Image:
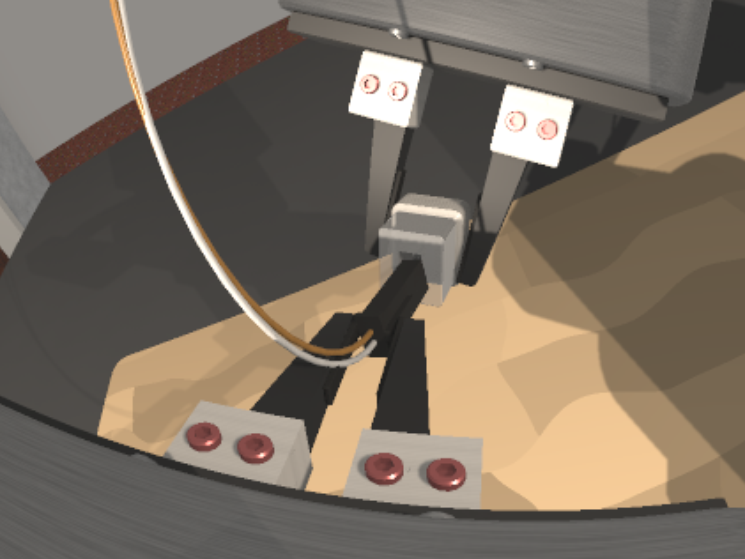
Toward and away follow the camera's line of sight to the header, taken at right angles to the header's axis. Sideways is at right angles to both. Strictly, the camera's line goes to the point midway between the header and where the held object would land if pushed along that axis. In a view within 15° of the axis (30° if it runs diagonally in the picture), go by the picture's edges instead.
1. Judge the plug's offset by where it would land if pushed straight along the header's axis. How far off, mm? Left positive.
-1.9 mm
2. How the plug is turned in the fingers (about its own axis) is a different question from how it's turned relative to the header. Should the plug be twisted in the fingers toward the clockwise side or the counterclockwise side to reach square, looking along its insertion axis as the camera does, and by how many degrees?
the clockwise side, 13 degrees
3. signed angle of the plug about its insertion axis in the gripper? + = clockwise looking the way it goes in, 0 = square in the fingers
-13°
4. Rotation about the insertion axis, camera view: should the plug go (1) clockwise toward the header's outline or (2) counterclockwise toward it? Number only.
1
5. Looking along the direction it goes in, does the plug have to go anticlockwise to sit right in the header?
No
